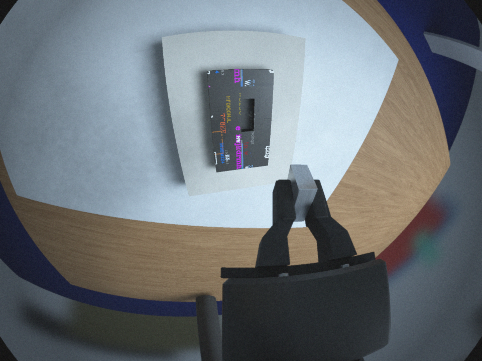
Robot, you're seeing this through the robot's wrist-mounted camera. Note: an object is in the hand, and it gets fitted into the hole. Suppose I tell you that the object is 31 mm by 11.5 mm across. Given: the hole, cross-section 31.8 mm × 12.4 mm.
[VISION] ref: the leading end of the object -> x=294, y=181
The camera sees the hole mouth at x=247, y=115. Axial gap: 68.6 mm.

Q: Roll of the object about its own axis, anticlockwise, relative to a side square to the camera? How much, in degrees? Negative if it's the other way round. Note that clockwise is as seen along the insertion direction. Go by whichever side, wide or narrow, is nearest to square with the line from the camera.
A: -24
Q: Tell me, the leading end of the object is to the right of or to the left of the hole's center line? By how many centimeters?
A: right, 1.65 cm
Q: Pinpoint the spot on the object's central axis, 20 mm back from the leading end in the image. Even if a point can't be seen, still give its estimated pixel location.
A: x=300, y=203
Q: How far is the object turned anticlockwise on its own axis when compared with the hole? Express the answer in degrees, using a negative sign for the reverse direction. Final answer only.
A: 0
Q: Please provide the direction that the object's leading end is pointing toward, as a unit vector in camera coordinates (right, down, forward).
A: [0.00, -0.67, 0.75]
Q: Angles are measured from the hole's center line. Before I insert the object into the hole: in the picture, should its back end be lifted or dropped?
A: Lifted
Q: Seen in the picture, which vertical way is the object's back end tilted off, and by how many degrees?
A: Down, 4°
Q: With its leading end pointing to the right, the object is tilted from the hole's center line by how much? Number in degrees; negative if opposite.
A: 13
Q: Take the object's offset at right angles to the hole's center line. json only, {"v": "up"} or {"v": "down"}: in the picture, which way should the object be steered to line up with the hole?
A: {"v": "up"}
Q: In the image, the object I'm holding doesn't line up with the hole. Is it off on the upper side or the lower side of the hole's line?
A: lower
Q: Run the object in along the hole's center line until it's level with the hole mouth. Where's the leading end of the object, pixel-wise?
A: x=263, y=140
